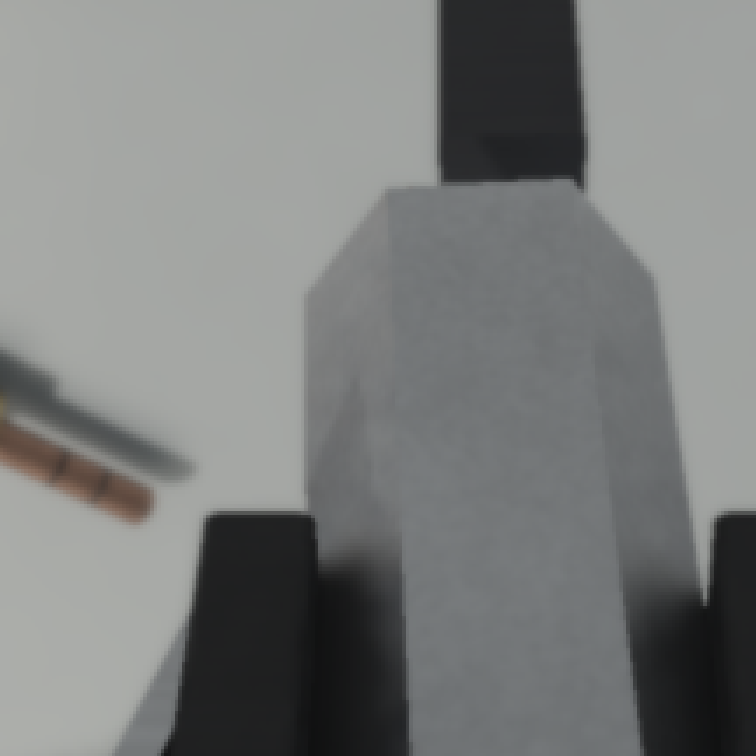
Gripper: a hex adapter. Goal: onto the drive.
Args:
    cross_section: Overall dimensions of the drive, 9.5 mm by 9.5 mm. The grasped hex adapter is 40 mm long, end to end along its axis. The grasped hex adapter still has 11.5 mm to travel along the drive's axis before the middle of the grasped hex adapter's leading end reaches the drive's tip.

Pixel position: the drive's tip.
(512, 189)
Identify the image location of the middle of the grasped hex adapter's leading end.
(480, 282)
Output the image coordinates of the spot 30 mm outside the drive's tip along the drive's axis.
(527, 568)
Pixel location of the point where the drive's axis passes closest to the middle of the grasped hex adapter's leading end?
(517, 319)
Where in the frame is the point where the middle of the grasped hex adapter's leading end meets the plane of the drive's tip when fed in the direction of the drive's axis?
(477, 153)
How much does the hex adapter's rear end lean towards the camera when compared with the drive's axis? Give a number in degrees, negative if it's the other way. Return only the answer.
-4
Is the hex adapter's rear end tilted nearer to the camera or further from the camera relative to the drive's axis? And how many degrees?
4° further
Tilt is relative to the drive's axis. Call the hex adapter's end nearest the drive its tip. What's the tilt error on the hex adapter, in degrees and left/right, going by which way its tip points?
3° left
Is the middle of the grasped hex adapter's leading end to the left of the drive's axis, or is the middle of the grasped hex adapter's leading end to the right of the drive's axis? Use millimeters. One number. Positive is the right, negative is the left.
-2.2
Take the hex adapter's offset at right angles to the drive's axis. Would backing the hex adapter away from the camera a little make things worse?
No
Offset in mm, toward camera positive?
3.2 mm
